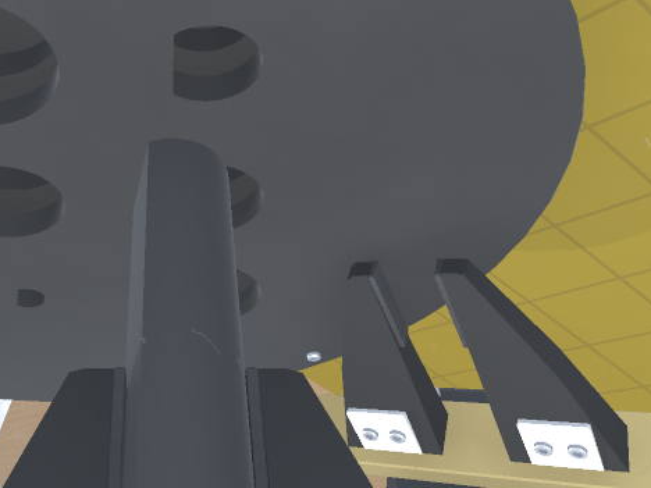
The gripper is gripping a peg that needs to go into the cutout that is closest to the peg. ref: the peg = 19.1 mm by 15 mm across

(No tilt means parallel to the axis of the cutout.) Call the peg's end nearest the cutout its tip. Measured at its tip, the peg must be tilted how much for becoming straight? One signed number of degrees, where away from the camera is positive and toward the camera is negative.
-11.5°

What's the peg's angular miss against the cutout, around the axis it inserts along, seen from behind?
10.6 degrees clockwise

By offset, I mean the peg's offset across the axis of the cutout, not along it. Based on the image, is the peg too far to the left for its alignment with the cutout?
Yes
